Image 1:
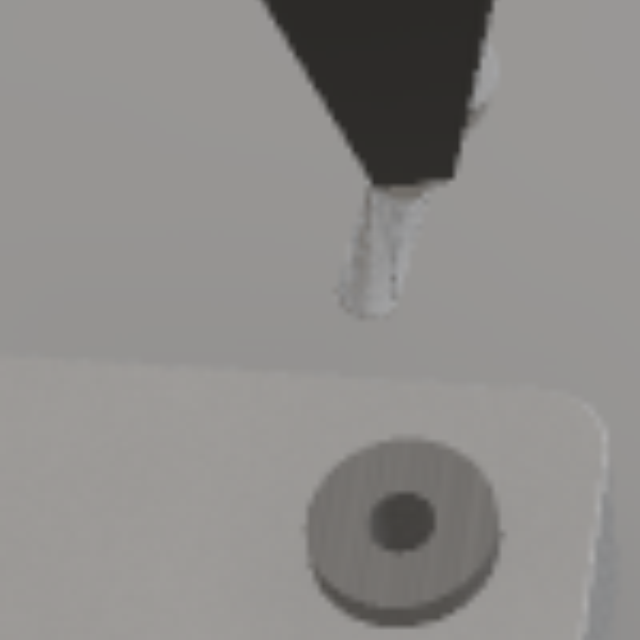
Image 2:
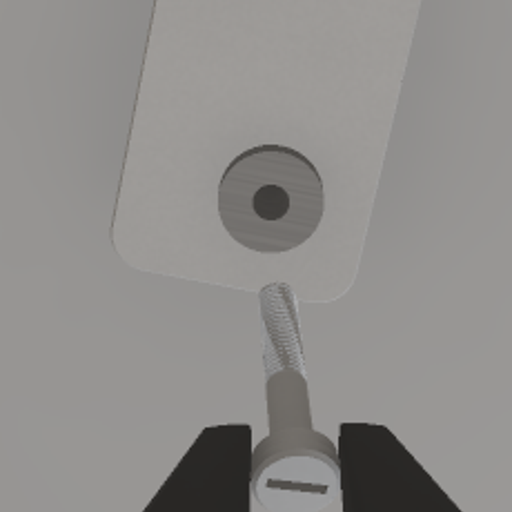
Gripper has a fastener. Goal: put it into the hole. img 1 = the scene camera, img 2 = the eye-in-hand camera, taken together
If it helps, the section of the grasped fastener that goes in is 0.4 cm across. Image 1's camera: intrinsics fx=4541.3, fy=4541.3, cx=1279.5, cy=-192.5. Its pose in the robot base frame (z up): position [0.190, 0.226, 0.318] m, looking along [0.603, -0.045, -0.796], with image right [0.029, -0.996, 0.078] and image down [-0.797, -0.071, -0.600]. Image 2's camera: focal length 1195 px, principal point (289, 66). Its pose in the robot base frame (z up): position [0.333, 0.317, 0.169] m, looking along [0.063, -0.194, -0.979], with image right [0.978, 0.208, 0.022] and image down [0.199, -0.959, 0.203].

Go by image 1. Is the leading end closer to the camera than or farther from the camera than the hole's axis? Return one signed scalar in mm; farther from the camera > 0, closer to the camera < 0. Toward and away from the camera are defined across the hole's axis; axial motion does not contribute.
+0.4

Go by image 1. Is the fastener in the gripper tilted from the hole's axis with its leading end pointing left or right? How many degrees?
15.0° left

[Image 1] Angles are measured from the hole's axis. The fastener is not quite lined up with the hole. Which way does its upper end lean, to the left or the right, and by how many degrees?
To the right, 15.0°

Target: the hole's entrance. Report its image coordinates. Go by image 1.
(401, 522)

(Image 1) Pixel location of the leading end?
(366, 296)

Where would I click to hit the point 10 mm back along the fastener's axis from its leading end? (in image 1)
(393, 208)

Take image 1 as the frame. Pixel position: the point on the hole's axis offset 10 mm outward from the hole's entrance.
(391, 454)

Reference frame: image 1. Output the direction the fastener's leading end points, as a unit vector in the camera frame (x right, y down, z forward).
[-0.32, 0.65, 0.69]

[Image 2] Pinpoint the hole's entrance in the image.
(271, 202)

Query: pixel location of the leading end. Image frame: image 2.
(276, 296)

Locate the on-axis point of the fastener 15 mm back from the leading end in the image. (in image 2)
(287, 397)

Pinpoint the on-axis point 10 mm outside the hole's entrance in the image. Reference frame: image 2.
(271, 228)

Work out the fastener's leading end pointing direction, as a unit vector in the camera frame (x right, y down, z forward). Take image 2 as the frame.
[-0.07, -0.45, 0.89]

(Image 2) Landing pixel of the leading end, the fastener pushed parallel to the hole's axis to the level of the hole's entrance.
(274, 202)

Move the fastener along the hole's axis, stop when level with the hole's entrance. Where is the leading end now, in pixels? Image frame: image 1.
(401, 517)

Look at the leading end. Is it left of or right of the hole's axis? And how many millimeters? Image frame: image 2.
0.4 mm right

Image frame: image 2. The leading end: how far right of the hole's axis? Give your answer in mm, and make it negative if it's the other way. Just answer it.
+0.4
